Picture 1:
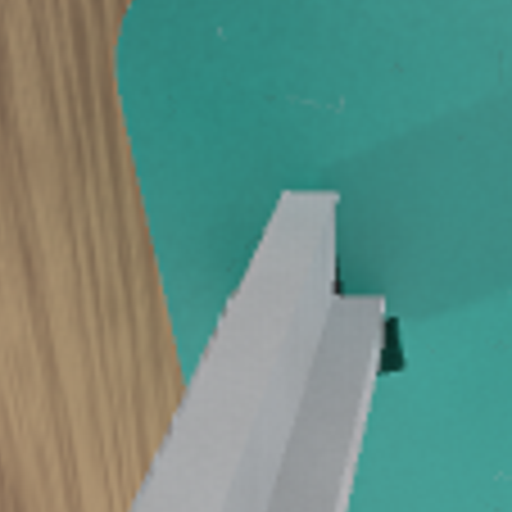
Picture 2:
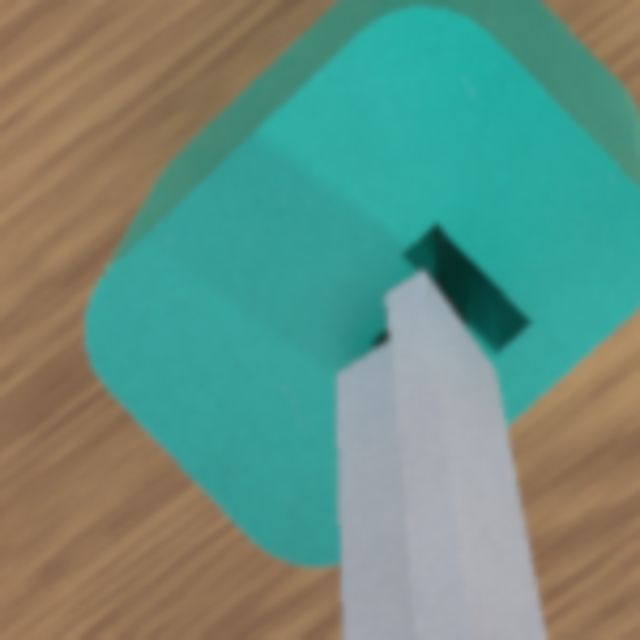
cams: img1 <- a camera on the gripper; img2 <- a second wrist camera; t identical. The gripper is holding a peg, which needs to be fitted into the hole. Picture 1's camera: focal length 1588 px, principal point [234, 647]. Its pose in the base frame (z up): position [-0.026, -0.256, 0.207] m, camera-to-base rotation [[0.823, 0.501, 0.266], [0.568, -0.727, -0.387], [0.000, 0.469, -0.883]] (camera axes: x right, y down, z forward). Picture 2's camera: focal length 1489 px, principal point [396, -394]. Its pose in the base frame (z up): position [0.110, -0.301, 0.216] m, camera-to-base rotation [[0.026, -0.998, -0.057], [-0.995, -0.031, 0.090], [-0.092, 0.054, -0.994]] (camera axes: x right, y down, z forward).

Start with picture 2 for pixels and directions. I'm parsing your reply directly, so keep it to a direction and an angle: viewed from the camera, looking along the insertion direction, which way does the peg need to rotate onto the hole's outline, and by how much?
counterclockwise 11.5°
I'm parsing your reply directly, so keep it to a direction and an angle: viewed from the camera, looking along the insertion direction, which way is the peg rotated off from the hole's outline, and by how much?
clockwise 11.5°
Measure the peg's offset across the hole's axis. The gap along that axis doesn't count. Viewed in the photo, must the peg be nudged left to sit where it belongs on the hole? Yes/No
No
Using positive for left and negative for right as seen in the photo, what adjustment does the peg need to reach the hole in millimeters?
-3.3 mm
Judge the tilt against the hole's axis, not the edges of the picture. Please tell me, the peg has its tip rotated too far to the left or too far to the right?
Too far to the left.
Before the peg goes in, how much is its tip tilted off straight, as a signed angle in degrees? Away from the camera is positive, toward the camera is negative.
-4.2°
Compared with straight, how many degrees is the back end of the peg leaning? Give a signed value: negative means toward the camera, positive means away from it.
+4.2°
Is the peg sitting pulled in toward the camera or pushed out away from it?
Pushed out away from the camera, 4.3 mm.
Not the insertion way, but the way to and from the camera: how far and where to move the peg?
4.3 mm closer to the camera
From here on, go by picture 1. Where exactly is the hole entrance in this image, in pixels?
[317, 310]
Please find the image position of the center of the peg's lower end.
[309, 267]
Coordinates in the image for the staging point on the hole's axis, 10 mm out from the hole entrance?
[321, 337]
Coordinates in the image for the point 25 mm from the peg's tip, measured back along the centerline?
[277, 354]
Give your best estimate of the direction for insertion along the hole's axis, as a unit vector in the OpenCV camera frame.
[0.00, -0.47, 0.88]
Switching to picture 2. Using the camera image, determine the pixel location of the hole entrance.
[435, 317]
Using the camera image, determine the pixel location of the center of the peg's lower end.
[403, 353]
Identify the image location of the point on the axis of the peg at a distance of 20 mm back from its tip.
[415, 468]
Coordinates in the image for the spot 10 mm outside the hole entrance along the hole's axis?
[430, 361]
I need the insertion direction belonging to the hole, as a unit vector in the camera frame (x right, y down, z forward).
[0.09, -0.05, 0.99]
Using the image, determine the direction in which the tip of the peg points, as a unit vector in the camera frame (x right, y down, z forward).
[-0.06, -0.15, 0.99]
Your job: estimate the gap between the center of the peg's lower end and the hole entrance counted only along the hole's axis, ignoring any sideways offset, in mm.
2.0
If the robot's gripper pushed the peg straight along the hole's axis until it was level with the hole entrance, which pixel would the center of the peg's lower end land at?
[405, 345]
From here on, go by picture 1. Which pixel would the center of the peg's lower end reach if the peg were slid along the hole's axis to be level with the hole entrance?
[308, 263]
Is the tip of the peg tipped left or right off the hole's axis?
right
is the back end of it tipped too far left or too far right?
left
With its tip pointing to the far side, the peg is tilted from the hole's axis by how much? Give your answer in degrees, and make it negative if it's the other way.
-2.6
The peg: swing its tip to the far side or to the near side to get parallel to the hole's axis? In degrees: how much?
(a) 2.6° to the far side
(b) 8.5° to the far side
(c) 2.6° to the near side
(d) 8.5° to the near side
a
